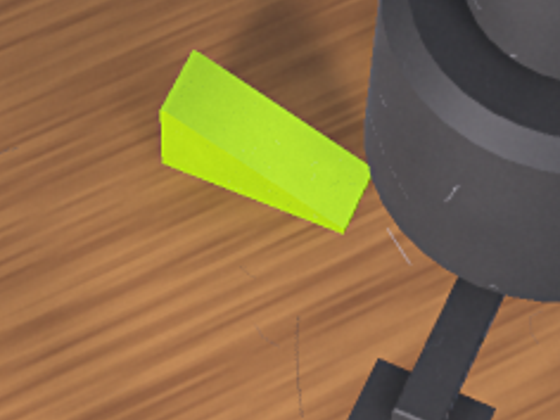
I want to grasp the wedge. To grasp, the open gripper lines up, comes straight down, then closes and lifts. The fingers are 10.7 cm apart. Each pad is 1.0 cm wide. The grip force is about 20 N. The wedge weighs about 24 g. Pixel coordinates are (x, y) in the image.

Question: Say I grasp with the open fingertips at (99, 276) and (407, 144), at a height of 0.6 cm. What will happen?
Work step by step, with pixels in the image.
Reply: Way in: clear.
The fingers overlap it by 1.0 cm from their tips.
They meet a corner or a slope.
That's too steep for friction to hold.
Answer: It slips out of the fingers as they lift.
